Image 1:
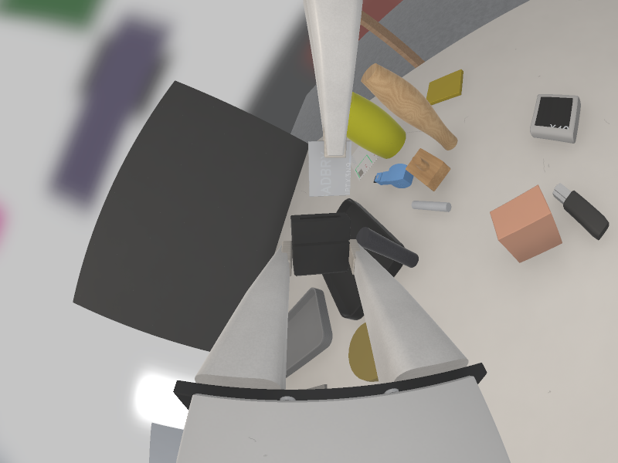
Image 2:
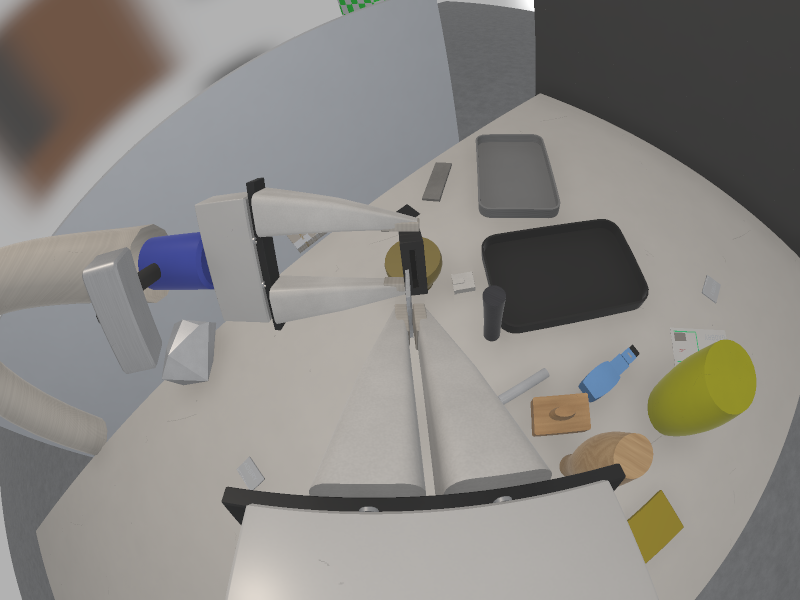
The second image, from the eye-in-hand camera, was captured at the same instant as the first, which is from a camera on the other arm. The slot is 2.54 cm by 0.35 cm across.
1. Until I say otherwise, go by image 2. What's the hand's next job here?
Shift the grasped memory card 5 mm to the right and 5 mm nearer to the camera. Then slide it straight in.
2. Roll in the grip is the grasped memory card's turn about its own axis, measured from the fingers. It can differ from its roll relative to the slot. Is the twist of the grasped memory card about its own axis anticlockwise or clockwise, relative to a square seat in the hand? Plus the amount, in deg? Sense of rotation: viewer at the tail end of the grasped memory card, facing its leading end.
Anticlockwise, 5 degrees
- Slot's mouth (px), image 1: (320, 217)
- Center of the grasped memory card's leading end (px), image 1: (329, 195)
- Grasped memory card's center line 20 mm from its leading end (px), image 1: (329, 161)
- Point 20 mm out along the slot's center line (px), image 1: (320, 185)
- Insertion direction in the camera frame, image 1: [0.02, 0.92, 0.39]
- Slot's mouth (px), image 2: (414, 269)
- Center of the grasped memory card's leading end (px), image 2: (408, 288)
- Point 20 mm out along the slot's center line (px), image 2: (416, 283)
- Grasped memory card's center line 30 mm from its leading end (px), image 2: (409, 316)
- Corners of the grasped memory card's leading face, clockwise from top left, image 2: (405, 269), (408, 269), (412, 306), (408, 306)
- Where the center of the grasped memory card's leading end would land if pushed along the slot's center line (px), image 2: (407, 277)
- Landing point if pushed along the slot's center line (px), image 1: (329, 219)
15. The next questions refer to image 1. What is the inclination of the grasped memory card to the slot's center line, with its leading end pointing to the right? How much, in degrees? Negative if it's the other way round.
0
